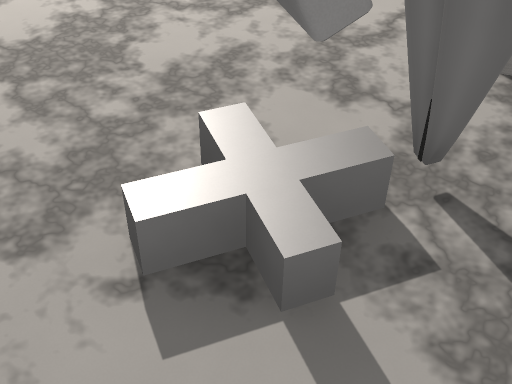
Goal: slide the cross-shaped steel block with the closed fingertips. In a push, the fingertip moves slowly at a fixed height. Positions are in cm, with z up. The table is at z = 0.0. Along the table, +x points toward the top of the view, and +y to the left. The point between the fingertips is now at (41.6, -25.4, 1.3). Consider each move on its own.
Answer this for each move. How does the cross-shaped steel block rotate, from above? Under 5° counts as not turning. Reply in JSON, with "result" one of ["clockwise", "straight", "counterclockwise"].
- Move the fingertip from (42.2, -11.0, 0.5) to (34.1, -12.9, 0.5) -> {"result": "counterclockwise"}
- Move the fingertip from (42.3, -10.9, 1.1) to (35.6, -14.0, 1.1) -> {"result": "counterclockwise"}
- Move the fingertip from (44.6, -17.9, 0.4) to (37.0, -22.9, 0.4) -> {"result": "clockwise"}
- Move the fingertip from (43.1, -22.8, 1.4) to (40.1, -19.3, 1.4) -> {"result": "clockwise"}
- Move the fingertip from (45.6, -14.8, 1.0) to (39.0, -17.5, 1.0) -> {"result": "straight"}
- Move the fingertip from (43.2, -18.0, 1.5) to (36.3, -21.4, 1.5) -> {"result": "clockwise"}
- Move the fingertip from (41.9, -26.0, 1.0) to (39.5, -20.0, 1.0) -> {"result": "straight"}
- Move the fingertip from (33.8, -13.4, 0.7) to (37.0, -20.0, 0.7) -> {"result": "counterclockwise"}
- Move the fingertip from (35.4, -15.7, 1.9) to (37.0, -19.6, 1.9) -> {"result": "counterclockwise"}
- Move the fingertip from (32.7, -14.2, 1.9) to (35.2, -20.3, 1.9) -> {"result": "counterclockwise"}
